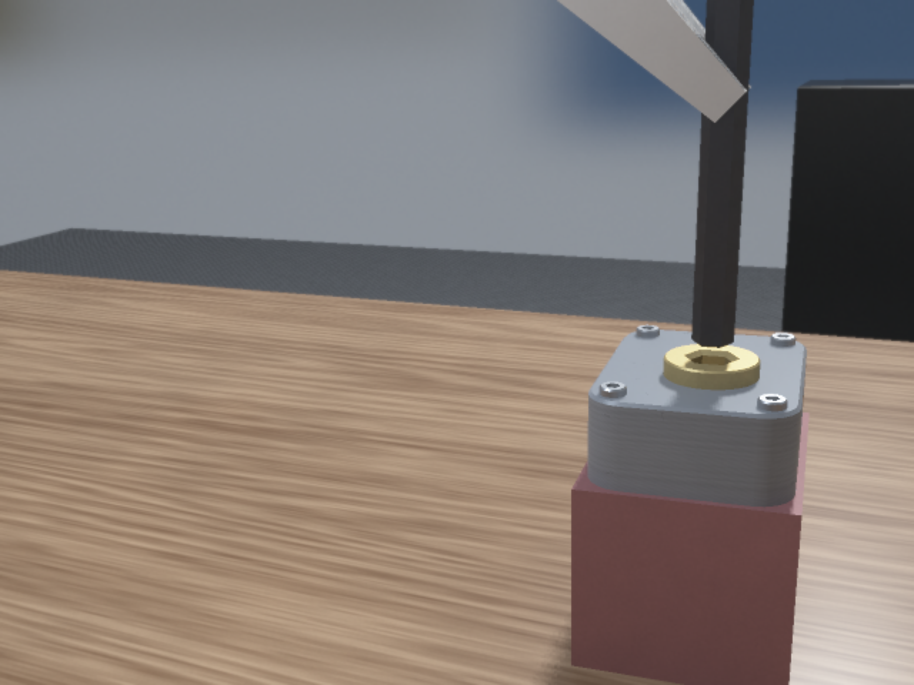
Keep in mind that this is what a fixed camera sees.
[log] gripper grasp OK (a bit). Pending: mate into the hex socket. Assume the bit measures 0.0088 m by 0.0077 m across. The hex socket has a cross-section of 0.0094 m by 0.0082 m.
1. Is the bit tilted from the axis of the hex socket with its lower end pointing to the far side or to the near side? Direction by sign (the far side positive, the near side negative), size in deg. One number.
1

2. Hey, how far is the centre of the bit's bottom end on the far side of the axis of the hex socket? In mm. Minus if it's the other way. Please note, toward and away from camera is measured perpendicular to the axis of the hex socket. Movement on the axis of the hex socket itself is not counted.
0.1

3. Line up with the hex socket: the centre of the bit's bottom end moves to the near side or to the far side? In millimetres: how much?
near side, 0.1 mm

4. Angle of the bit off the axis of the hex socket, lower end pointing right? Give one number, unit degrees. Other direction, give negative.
0

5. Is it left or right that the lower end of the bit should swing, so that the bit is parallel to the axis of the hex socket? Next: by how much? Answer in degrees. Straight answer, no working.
0 degrees

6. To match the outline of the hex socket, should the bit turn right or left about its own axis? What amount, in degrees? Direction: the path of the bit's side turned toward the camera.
0 degrees
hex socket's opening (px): (711, 357)
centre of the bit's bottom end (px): (712, 342)
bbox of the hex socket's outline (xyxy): [690, 351, 733, 363]
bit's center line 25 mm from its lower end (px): (718, 226)
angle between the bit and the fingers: 46 degrees
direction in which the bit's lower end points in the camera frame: [0.03, 0.95, 0.31]
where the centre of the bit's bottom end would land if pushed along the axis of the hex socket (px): (711, 356)
